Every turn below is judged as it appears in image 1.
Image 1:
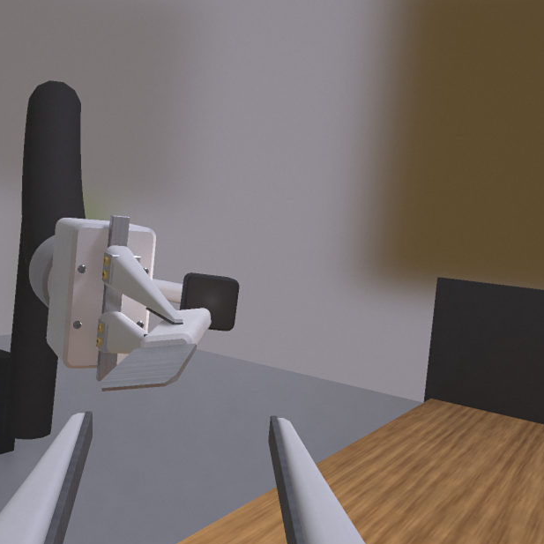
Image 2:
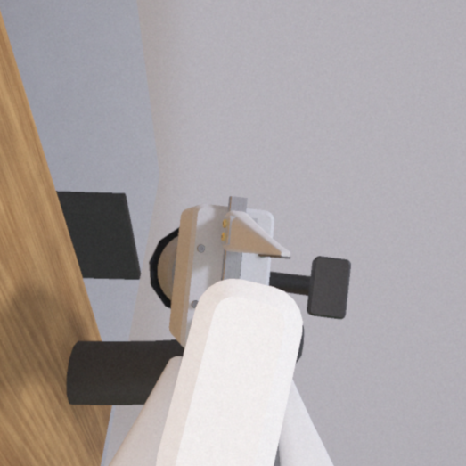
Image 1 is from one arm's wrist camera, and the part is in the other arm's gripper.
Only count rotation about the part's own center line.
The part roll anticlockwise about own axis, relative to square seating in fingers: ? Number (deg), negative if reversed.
11.6
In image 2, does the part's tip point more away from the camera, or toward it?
Away
